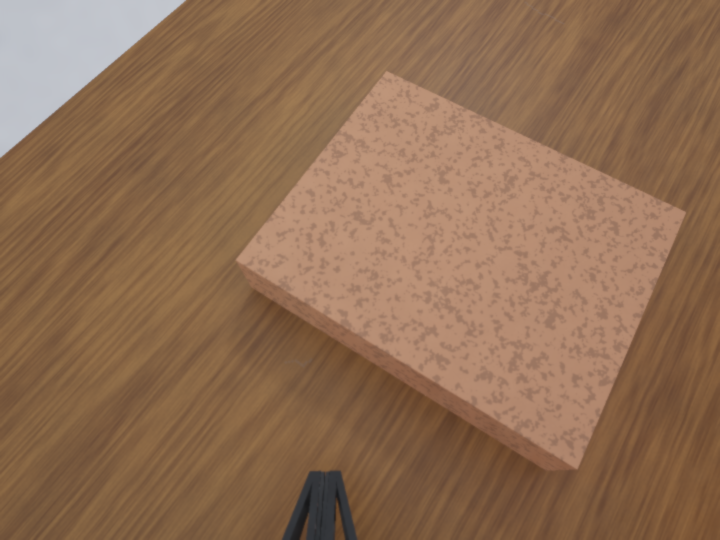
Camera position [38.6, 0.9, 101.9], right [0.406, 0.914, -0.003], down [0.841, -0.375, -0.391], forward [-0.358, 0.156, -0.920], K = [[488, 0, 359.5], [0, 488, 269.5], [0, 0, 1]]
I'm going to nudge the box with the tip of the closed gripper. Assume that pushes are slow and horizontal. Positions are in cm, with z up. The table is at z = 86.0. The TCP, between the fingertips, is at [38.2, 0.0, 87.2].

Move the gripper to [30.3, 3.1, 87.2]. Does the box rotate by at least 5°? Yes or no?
Yes

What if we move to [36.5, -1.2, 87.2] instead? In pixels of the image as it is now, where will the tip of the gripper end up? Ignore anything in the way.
[264, 438]
